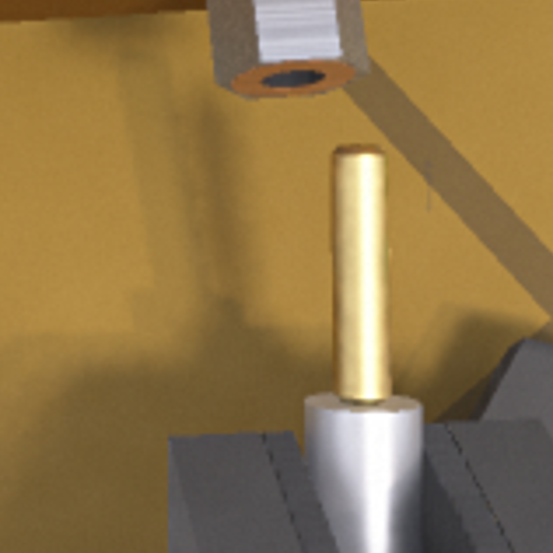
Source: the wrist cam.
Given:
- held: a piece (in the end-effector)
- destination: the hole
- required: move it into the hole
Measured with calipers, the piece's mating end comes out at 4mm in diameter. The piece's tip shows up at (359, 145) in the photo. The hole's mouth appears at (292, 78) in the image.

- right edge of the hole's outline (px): (325, 75)
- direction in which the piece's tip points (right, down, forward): [0.00, -1.00, 0.06]
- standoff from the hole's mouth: 3 mm
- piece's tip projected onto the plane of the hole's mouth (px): (352, 98)
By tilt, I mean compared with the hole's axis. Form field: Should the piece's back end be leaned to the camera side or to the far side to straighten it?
The back end should be leaned 17° to the camera side.
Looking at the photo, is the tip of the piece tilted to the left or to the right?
To the right.
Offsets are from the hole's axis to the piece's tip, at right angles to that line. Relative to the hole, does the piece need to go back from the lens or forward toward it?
Forward toward the lens, 7 mm.
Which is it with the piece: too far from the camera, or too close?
Too far from the camera, 7 mm.
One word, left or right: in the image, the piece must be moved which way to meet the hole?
left
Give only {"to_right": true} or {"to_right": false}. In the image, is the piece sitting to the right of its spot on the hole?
{"to_right": true}
